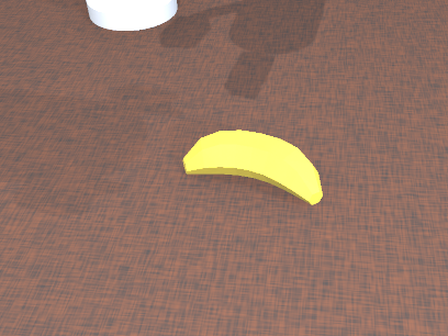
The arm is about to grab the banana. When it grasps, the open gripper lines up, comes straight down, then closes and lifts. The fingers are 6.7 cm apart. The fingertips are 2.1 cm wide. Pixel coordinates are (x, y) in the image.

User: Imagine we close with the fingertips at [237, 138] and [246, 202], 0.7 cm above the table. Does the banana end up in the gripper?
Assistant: Yes.
